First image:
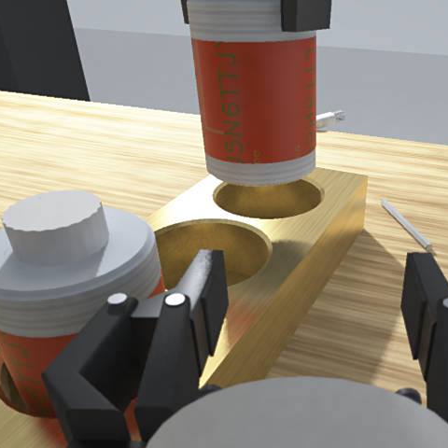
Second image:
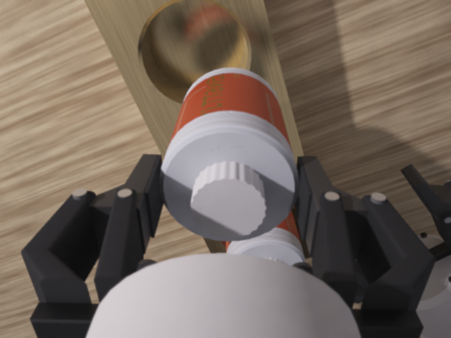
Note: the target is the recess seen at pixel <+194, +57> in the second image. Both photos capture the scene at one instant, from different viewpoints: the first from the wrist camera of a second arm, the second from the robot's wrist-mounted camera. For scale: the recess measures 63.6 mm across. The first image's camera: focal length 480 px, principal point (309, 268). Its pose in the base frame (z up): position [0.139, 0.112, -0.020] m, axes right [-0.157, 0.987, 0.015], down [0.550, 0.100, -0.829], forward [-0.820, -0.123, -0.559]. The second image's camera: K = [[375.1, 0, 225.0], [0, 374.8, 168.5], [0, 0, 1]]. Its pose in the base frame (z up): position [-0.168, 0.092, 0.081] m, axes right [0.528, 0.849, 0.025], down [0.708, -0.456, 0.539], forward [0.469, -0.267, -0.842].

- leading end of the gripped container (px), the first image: (261, 168)
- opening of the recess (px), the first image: (268, 192)
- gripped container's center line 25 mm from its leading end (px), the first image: (258, 118)
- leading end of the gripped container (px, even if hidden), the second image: (230, 115)
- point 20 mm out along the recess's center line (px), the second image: (193, 68)
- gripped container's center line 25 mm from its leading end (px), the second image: (230, 134)
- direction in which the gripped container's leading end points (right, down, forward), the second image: [0.02, -0.52, 0.86]
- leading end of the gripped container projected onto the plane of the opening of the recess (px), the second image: (229, 96)
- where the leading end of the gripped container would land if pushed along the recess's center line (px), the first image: (264, 217)
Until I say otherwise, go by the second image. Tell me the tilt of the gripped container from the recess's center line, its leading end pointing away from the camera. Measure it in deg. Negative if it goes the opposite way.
1.5
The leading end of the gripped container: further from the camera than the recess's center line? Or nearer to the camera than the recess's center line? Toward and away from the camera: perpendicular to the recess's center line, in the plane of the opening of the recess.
further
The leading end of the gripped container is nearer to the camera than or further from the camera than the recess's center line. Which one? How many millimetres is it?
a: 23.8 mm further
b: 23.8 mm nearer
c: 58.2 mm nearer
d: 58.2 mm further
a
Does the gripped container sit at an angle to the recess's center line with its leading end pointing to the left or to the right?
right
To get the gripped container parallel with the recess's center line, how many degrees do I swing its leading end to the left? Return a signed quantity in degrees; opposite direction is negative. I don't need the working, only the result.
2.8
